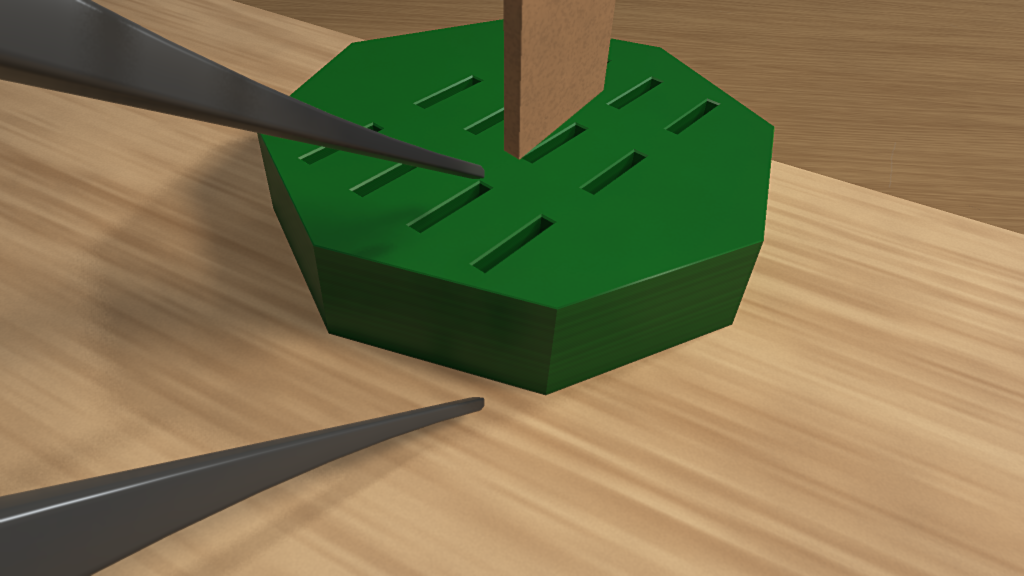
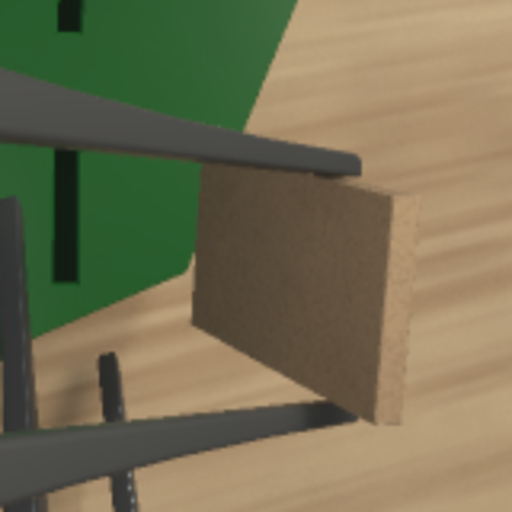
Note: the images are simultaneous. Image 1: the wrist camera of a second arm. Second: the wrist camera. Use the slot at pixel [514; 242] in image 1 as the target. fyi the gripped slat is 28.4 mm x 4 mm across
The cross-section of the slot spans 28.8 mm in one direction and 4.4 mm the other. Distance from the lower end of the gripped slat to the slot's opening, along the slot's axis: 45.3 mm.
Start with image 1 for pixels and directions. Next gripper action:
Tilt the gripped slat's tail end 11.7 deg farther from the camera, pivoting on its tip. Shift the gripped slat 7 mm left and 14 mm farther from the camera. Then slide it straight in.
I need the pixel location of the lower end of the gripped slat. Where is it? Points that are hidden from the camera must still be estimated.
(555, 119)
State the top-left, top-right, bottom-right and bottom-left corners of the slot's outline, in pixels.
(472, 263), (541, 215), (554, 221), (484, 271)
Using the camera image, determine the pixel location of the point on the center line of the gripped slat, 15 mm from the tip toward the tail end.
(559, 59)
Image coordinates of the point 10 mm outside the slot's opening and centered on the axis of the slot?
(516, 212)
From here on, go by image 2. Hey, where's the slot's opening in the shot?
(65, 206)
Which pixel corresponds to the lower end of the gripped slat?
(207, 237)
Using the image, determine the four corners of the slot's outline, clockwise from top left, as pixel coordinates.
(55, 130), (78, 130), (76, 283), (54, 283)
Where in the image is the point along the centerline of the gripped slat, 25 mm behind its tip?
(273, 263)
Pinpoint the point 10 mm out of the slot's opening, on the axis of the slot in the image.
(76, 203)
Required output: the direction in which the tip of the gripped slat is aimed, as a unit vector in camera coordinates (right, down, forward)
[-0.51, -0.18, 0.84]
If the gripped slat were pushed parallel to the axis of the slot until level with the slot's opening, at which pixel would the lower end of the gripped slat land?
(137, 245)
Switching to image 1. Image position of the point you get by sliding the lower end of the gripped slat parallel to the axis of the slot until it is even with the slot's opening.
(538, 279)
